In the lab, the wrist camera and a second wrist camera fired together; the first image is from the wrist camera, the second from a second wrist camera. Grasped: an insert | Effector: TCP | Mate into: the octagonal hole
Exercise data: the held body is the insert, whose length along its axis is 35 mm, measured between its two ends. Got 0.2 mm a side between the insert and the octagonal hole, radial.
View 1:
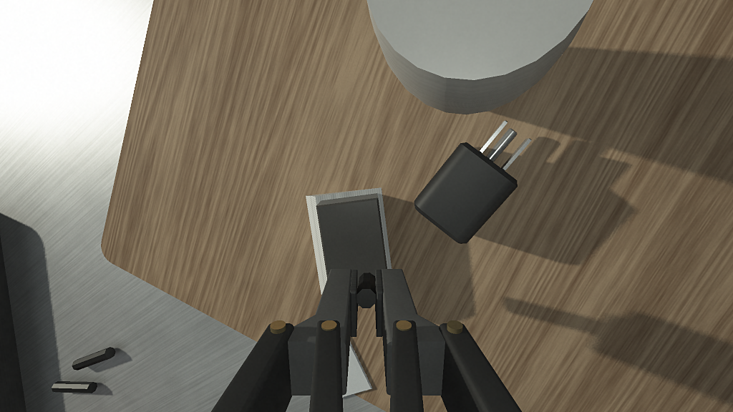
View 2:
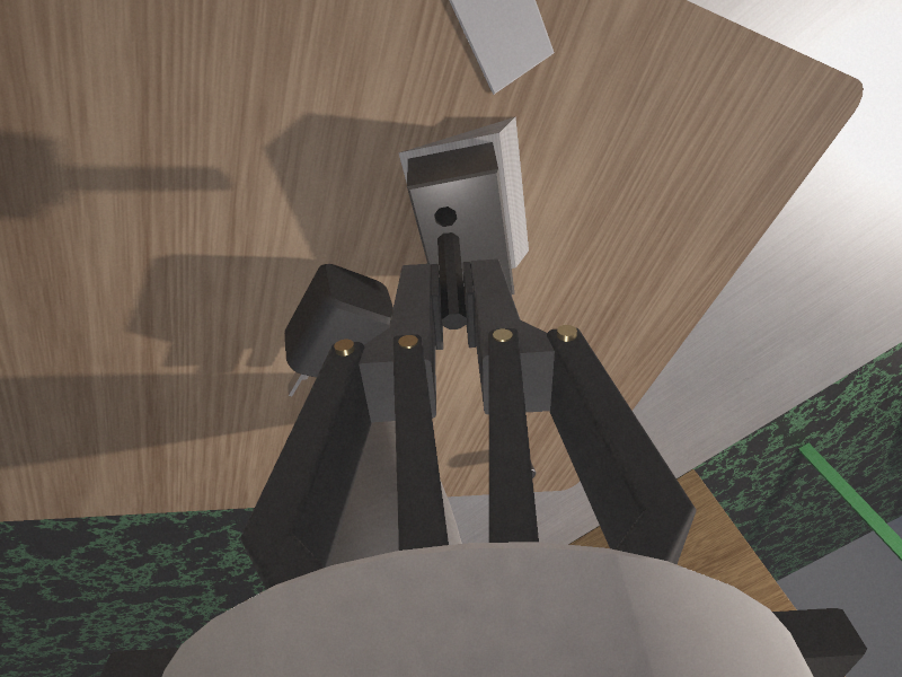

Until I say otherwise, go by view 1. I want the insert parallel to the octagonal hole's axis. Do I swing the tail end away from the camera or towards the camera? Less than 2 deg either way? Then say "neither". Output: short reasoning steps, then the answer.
If it were straight, the insert would be seen about 20° from end-on
It's seen about 11° from end-on
Its tail end leans 20 - 11 = 9° towards the camera, so its leading end points away from the camera
Answer: Away
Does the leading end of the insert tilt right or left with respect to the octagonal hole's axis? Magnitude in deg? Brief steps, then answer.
Leading end at [366, 280]
30 mm back along its center line: [366, 295]
If it were straight, that would be at [367, 306]
The difference has a component of 0.5 px left
At about 2.53 px/mm, that's 0.5 / 2.53 = 0.2 mm
Its tail end leans asin(0.2 / 30) = 0° that way
Answer: 0 deg
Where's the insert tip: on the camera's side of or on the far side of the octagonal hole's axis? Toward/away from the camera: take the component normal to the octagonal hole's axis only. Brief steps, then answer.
View 1: leading end at [366, 280], octagonal hole at [367, 280]
View 2: leading end at [448, 241], octagonal hole at [445, 216]
Let g be the gap along the axis, d the offset away from view 1's camera, and s the offset to the right in view 1
s ≈ -0.4 mm
In view 1 it looks 0.2 mm out along the axis: 0.34 g + 0.94 d = 0.2
In view 2 it looks 8.0 mm out along the axis: 0.52 g - 0.85 d + 0.01 s = 8.0
Solving: g = 9.9 mm, d = -3.4 mm
Answer: Camera's side
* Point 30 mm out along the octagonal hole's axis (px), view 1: [368, 304]
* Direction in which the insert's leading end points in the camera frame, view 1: [0.01, 0.01, 1.00]
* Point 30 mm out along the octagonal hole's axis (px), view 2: [448, 269]
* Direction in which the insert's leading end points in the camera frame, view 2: [-0.05, -0.80, 0.60]
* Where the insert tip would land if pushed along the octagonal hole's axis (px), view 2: [447, 225]
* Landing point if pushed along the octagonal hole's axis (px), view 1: [366, 273]
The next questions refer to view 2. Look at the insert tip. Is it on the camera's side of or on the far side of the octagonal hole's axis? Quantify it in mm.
3.3 mm to the far side
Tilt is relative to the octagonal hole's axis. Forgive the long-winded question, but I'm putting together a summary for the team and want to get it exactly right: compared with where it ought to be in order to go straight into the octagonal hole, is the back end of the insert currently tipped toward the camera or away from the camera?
Away
